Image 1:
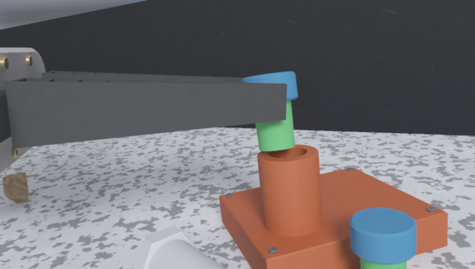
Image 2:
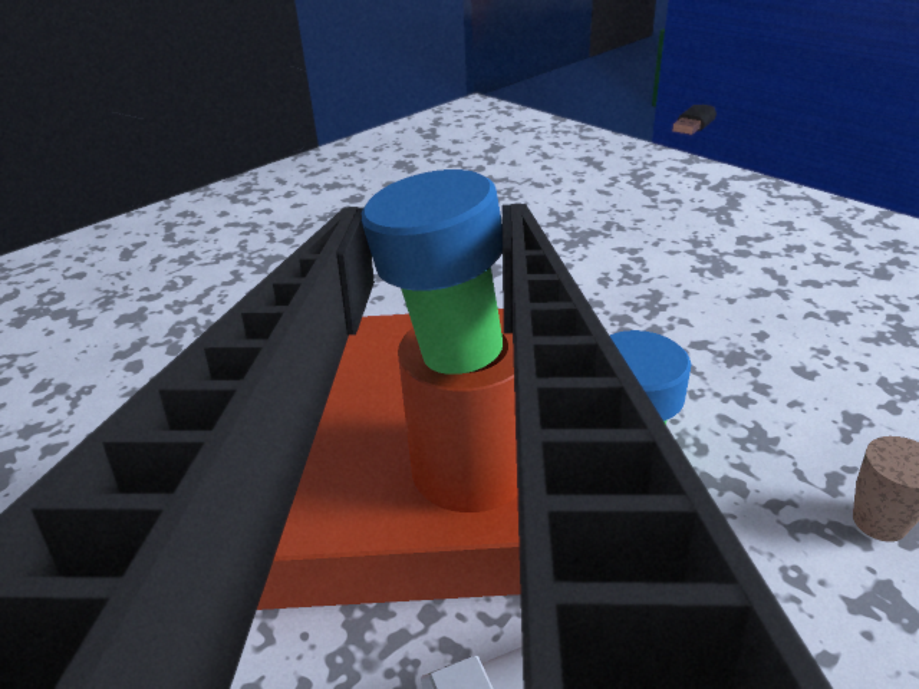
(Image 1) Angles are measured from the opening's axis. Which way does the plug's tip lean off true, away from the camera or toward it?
Toward
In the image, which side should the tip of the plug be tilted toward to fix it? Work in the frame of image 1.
Left
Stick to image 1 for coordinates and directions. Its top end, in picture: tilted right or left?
left
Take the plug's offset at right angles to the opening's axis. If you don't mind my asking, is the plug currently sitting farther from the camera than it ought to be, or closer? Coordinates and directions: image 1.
closer
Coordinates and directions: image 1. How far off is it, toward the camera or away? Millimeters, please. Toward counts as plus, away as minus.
+1.3 mm
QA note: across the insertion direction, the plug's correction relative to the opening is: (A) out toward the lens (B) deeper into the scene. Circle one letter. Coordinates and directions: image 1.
B
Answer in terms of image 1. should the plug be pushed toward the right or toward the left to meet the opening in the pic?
toward the right
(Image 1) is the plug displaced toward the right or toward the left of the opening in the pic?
toward the left
